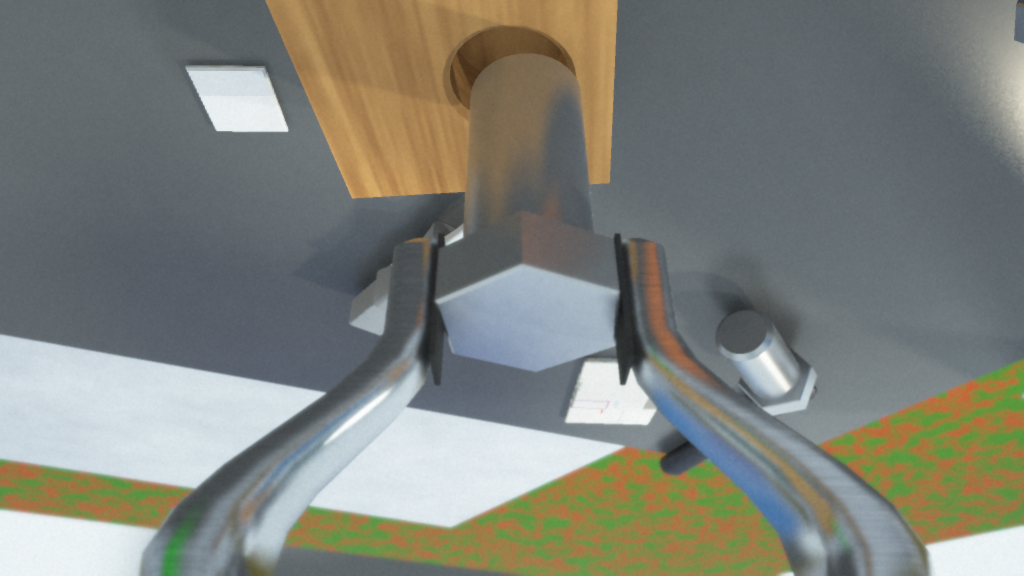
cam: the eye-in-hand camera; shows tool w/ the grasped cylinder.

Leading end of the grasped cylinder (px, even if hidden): (525, 94)
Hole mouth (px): (509, 83)
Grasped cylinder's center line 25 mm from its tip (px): (527, 184)
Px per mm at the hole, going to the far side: 3.9
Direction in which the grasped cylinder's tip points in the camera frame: [0.00, -0.82, 0.57]
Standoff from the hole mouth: 4.4 mm
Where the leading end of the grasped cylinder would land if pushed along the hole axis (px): (525, 80)
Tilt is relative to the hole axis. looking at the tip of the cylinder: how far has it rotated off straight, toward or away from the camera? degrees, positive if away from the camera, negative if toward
+1.5°
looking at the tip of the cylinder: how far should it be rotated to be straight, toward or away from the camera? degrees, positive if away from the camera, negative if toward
-1.5°
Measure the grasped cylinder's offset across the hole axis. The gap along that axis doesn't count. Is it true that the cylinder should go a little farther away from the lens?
Yes
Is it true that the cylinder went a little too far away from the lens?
No
